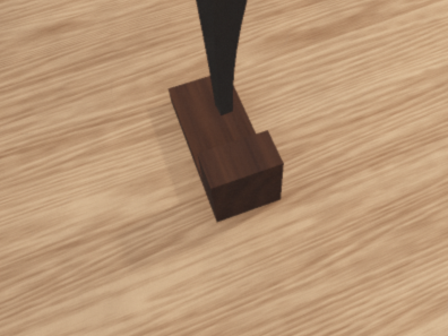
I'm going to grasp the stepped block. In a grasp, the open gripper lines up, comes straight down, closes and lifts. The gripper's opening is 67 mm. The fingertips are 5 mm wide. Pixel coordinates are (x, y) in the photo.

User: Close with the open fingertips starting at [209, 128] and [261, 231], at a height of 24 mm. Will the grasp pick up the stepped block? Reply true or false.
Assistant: true
